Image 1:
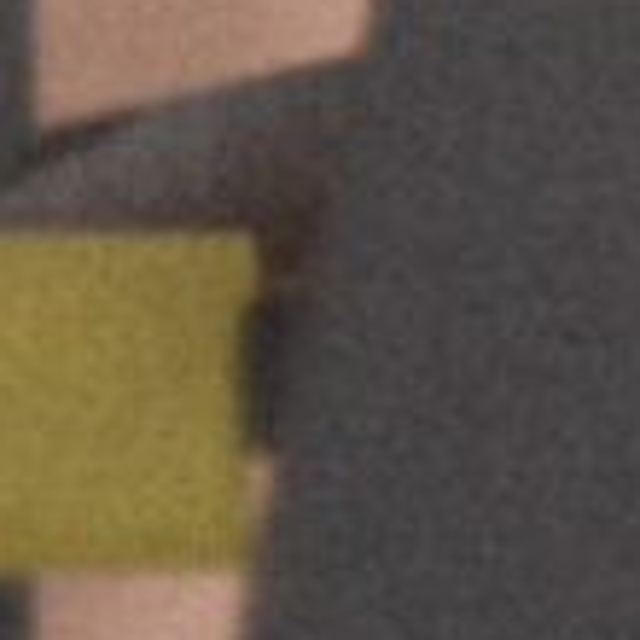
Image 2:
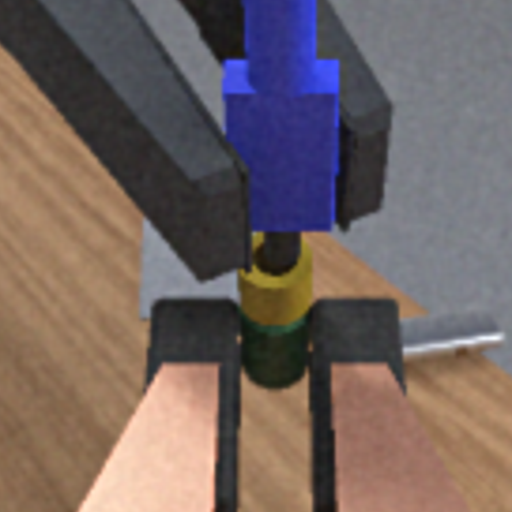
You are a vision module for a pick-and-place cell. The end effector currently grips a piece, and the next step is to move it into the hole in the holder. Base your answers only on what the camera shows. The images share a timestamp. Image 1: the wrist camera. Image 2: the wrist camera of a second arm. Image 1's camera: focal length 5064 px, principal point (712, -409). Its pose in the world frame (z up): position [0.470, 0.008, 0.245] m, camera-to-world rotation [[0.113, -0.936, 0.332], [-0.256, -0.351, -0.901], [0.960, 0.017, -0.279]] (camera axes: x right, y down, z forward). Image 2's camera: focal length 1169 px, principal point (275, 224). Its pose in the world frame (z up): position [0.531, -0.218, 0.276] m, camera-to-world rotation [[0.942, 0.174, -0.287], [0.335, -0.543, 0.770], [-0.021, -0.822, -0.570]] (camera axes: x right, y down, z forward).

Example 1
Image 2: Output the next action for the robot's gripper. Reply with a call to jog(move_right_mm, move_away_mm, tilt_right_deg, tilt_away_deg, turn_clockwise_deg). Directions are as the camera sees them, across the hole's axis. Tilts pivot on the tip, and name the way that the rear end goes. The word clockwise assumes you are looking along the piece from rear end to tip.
jog(-0.9, -0.8, 1, -1, 0)
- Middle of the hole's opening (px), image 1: (243, 404)
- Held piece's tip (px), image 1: (248, 373)
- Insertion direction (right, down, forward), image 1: [-1.00, 0.00, 0.00]
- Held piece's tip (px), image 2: (282, 251)
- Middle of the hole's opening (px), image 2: (275, 258)
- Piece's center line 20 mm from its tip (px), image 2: (281, 128)
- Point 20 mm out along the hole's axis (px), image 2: (275, 139)
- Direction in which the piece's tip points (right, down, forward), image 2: [0.01, 0.65, 0.76]
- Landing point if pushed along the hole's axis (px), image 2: (282, 252)
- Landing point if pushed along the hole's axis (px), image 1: (240, 373)
